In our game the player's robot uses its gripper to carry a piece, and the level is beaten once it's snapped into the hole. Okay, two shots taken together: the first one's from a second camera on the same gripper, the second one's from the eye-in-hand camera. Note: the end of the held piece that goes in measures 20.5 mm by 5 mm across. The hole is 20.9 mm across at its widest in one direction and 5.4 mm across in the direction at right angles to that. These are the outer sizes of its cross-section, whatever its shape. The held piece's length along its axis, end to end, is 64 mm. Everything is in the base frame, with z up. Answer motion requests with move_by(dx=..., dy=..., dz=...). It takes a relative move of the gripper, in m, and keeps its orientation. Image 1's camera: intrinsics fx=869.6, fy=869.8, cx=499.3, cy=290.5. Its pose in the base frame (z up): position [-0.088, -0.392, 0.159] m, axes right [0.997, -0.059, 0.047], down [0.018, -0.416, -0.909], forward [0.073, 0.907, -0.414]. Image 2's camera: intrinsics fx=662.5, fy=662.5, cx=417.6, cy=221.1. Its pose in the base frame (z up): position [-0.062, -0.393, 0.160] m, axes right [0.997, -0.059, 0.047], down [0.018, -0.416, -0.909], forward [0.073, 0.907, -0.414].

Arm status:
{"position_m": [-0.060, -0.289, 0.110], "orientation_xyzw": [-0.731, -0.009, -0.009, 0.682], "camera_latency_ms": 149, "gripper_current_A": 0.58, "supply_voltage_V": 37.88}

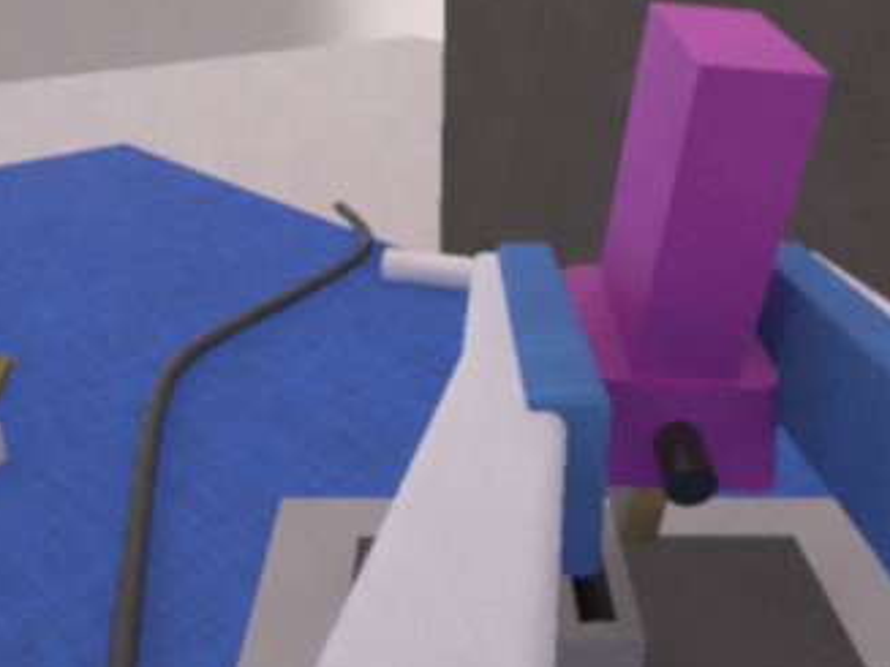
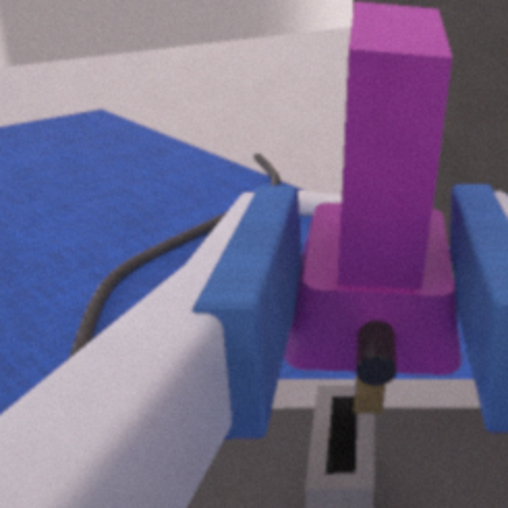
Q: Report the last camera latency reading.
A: 149 ms

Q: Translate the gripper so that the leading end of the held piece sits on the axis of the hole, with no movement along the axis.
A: move_by(dx=-0.005, dy=-0.003, dz=0.000)
